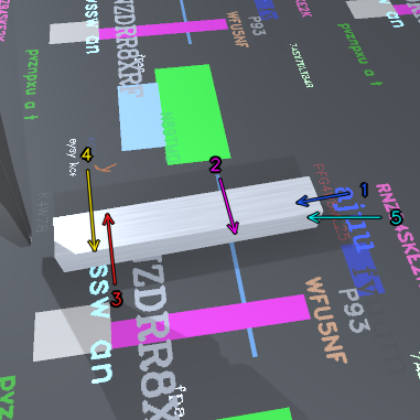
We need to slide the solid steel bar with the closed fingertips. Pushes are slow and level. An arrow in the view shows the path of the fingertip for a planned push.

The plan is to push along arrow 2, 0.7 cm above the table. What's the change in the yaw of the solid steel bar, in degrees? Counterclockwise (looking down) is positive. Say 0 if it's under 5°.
-21
